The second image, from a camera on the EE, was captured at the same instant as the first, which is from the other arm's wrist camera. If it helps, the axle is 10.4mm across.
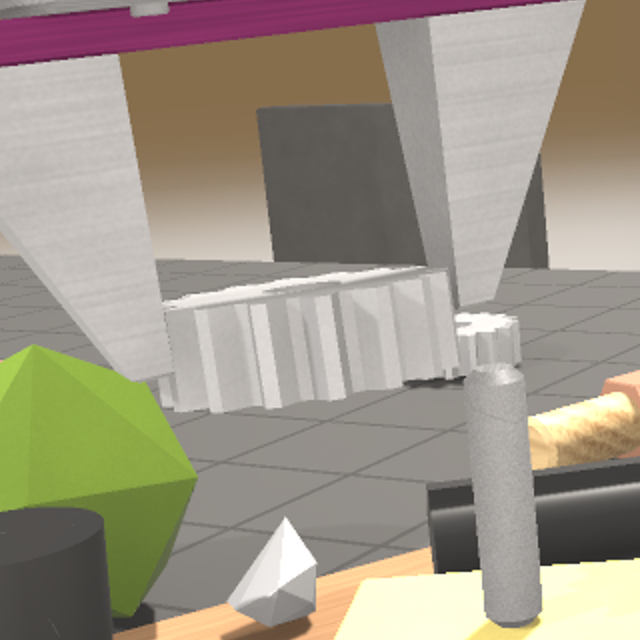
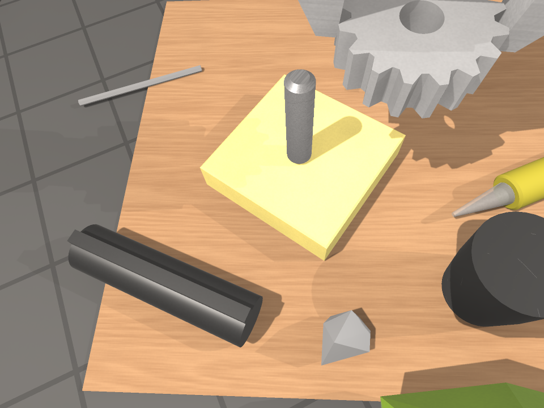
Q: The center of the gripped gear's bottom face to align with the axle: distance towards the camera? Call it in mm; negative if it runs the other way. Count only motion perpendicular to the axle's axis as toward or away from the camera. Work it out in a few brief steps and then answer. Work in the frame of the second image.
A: The second image: lower end at (407, 55), axle at (299, 76)
The first image: lower end at (316, 381), axle at (492, 367)
Let g be the gap along the axis, d the offset away from the second image's camera, and s the offset to the right in the second image
s ≈ 31.7 mm
In the second image it looks 5.9 mm out along the axis: 0.69 g + 0.71 d - 0.13 s = 5.9
In the first image it looks 0.3 mm out along the axis: 0.98 g - 0.2 d - 0.06 s = 0.3
Solving: g = 4.3 mm, d = 10.0 mm
Answer: +10.0
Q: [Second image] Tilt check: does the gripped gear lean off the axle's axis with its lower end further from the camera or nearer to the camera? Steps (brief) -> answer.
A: If it were straight, the gripped gear would be seen about 48° from end-on
It's seen about 43° from end-on
Its tail end leans 48 - 43 = 5° nearer to the camera, so its lower end points further from the camera
Answer: further
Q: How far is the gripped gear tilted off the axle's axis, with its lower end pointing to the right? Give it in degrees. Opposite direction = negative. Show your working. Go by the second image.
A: Lower end at (407, 55)
10 mm back along its center line: (416, 30)
If it were straight, that would be at (416, 28)
The difference has a component of 0.8 px to the right
At about 3.64 px/mm, that's 0.8 / 3.64 = 0.2 mm
Its tail end leans asin(0.2 / 10) = 1° that way, so its lower end points to the left
Answer: -1
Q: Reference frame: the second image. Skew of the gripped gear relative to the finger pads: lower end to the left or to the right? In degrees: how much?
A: right, 3°
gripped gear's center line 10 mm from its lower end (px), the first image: (306, 318)
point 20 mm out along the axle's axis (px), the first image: (482, 252)
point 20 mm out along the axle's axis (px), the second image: (300, 23)
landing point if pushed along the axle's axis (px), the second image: (403, 66)
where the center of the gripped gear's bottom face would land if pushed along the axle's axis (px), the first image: (319, 408)
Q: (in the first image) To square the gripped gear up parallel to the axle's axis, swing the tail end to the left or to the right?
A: right
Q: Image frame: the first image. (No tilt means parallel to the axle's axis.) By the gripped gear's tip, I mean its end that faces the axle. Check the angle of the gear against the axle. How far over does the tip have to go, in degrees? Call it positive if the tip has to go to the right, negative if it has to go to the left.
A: -2°
